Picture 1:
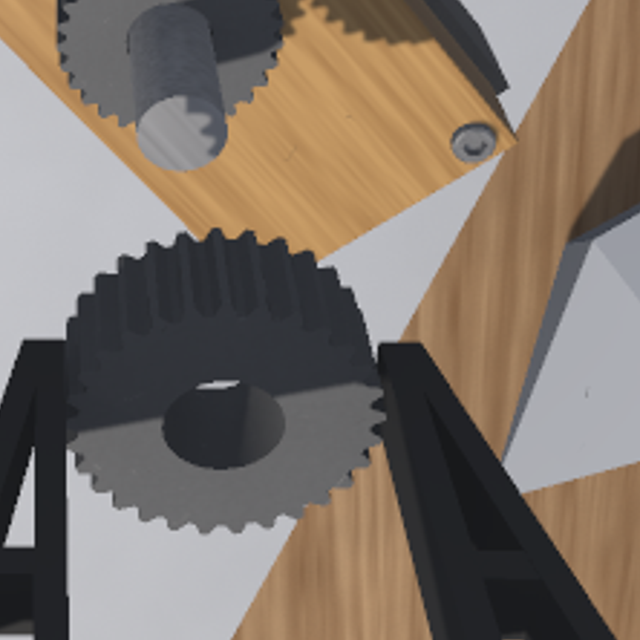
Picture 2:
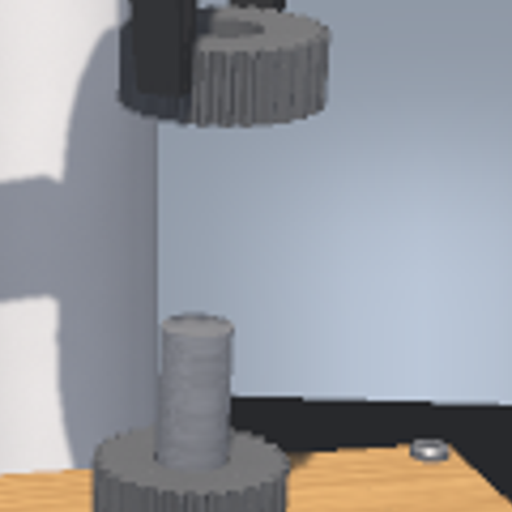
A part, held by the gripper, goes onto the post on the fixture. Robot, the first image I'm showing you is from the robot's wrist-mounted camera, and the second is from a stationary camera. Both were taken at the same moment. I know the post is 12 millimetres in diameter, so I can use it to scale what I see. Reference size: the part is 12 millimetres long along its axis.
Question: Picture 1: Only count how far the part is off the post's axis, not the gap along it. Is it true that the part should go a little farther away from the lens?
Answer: No

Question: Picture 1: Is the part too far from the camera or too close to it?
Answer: Too far from the camera, by 2 mm.
